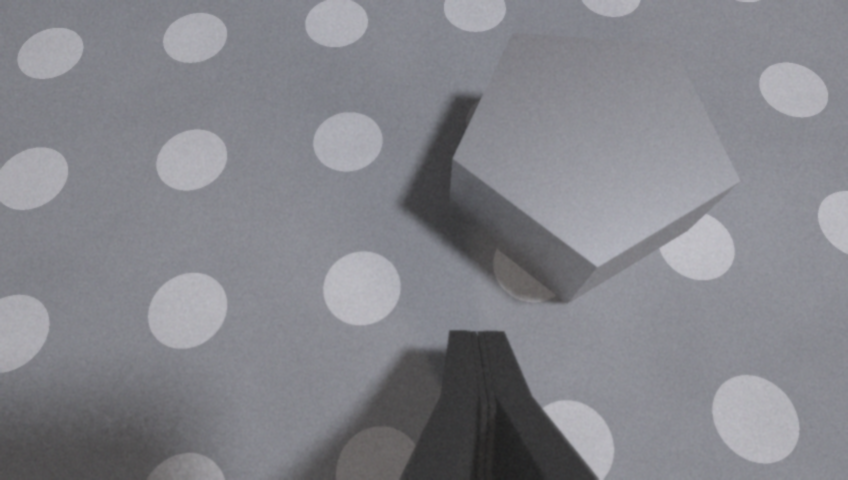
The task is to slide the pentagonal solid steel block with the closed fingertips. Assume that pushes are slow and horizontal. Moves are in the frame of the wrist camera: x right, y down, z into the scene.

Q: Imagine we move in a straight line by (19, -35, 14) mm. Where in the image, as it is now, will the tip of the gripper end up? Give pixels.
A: (549, 219)

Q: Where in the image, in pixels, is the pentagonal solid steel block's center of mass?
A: (579, 161)

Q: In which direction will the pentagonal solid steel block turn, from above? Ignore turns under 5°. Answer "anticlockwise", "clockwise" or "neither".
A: neither
